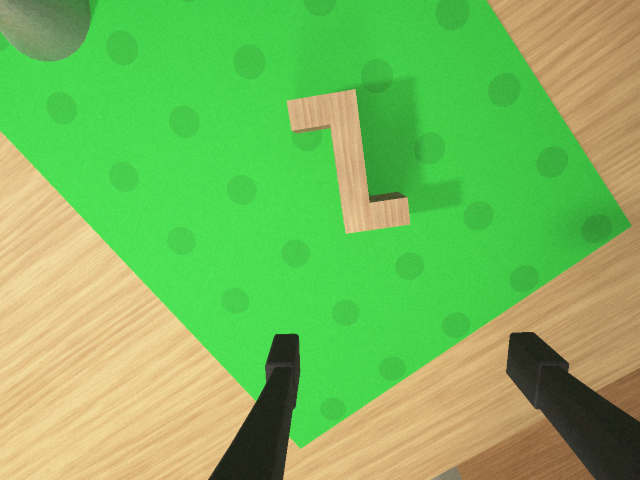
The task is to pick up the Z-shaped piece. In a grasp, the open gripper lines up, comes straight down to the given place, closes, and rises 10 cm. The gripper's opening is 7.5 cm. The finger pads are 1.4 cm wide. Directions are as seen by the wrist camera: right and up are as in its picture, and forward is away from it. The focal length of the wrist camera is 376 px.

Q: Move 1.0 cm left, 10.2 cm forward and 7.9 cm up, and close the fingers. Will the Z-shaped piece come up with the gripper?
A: Yes
